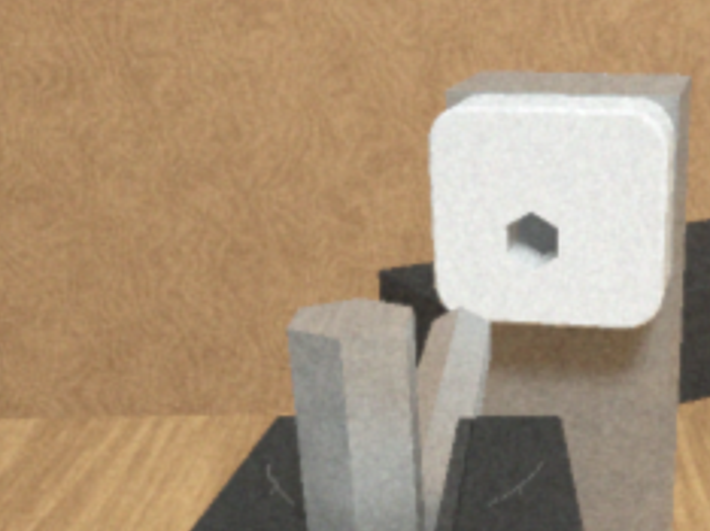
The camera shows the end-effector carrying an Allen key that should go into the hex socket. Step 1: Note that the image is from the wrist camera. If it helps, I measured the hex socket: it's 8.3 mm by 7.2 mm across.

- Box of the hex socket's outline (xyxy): [505, 213, 557, 269]
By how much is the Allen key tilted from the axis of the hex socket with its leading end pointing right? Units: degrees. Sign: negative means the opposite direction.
-9
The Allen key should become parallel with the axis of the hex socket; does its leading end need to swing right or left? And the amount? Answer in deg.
Right, 9°
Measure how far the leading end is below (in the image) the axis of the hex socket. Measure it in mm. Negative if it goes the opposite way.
2.4
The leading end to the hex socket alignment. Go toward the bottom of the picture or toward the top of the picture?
Up
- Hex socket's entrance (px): (531, 241)
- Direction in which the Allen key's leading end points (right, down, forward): [0.00, -0.44, 0.90]
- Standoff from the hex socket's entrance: 34.3 mm
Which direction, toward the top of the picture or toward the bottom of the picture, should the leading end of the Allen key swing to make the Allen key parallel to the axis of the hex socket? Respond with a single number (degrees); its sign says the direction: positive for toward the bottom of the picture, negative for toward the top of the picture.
0
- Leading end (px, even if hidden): (462, 335)
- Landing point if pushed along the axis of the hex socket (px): (522, 258)
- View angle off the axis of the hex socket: 18°
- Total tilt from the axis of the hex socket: 9°
